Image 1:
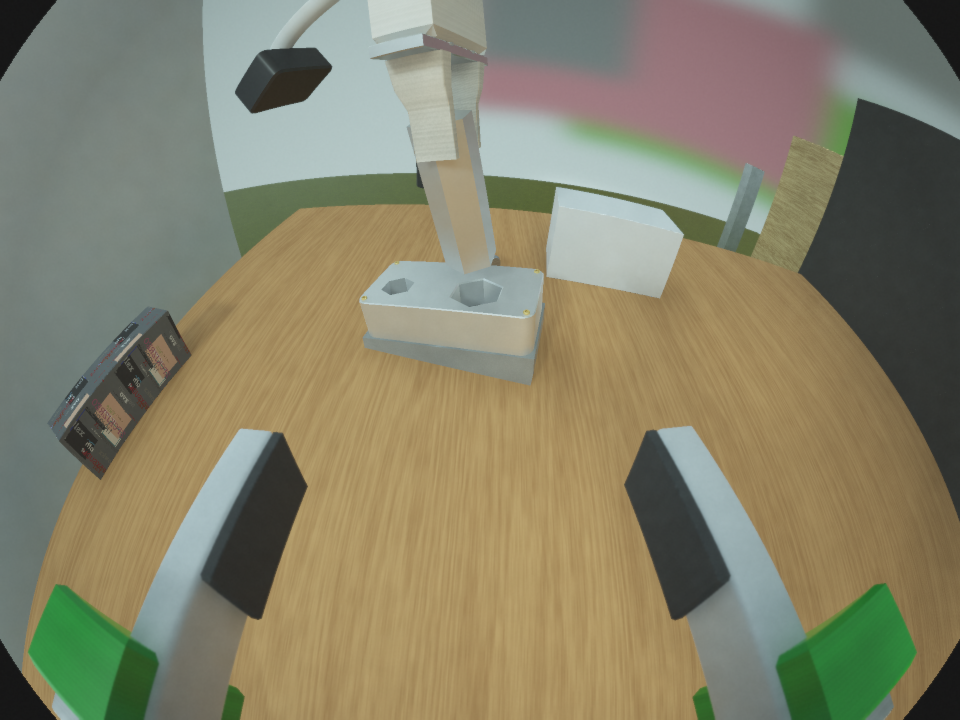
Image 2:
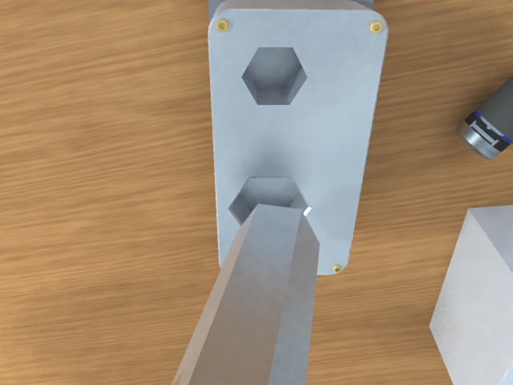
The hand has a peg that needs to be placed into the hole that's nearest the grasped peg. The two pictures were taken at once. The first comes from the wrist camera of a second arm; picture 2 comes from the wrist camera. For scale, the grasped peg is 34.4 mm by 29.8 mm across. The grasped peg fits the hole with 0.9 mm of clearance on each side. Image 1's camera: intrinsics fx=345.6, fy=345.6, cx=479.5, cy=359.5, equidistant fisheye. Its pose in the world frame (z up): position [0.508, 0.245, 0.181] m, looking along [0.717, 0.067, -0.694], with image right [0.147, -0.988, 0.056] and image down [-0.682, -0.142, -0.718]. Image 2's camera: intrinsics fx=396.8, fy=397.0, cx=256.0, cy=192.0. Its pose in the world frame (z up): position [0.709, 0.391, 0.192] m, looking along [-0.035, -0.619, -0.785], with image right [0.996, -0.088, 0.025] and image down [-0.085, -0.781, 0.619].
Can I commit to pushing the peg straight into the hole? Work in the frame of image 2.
No. Swing the peg's rear end 12° to the right and 4° away from the viewer, pivoting on its tip. Move the peg 2.1 mm to the left and 2.3 mm away from the viewer. Then push it straight in.
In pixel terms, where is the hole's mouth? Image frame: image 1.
[476, 291]
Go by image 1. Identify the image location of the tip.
[471, 257]
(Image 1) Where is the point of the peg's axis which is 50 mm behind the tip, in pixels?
[456, 190]
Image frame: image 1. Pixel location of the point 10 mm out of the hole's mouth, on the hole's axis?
[475, 279]
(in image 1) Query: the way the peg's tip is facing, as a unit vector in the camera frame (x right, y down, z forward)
[0.16, 0.58, 0.80]
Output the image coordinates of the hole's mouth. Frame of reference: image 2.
[269, 208]
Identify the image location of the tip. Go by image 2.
[277, 237]
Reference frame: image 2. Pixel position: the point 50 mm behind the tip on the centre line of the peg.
[252, 332]
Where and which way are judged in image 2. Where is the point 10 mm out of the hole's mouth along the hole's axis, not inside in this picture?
[270, 221]
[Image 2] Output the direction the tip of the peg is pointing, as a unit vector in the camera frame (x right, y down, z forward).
[0.19, -0.47, 0.86]
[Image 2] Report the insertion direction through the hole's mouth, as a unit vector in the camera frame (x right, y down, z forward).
[-0.03, -0.53, 0.85]
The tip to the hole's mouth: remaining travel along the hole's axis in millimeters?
25.2 mm
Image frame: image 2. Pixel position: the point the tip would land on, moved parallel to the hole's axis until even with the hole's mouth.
[273, 203]
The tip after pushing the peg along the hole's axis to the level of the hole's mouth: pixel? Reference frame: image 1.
[473, 290]
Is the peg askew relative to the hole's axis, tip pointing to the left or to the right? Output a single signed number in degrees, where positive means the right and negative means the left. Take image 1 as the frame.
7
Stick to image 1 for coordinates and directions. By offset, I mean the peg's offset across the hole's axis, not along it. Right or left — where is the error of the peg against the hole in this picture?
Left
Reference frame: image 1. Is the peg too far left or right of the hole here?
left
